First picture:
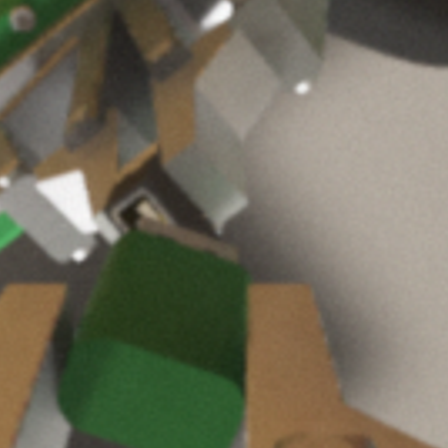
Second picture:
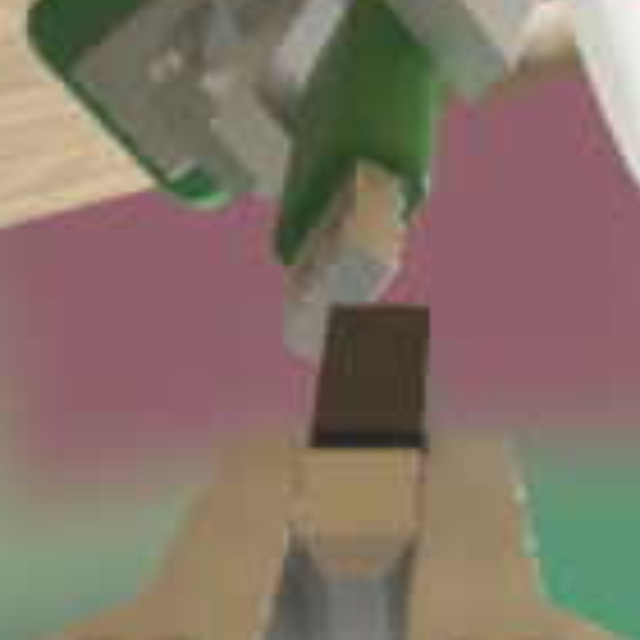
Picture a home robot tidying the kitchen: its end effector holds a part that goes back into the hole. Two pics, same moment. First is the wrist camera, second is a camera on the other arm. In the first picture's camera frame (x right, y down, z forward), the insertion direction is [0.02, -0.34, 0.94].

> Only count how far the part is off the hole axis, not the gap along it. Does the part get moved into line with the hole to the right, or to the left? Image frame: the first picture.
left
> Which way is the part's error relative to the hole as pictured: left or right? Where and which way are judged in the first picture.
Right
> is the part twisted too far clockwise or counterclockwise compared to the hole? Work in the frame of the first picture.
counterclockwise
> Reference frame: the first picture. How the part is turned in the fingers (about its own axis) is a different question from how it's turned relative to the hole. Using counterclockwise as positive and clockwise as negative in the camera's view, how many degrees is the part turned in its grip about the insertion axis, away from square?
-20°
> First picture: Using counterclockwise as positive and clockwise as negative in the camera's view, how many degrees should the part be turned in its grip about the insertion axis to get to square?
+20°
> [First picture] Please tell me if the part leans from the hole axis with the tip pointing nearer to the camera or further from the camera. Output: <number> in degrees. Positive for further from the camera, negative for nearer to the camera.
0
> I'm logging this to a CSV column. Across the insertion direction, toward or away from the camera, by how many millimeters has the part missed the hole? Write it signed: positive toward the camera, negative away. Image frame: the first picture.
3.3
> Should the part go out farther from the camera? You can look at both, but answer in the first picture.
Yes
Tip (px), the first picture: [184, 247]
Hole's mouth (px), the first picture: [159, 239]
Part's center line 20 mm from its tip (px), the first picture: [171, 310]
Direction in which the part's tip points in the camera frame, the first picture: [0.02, -0.34, 0.94]
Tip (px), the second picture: [336, 305]
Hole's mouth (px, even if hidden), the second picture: [386, 383]
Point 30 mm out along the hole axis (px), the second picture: [408, 162]
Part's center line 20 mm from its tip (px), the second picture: [356, 167]
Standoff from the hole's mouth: 10.0 mm
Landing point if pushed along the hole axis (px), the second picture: [324, 389]
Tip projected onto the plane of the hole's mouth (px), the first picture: [190, 221]
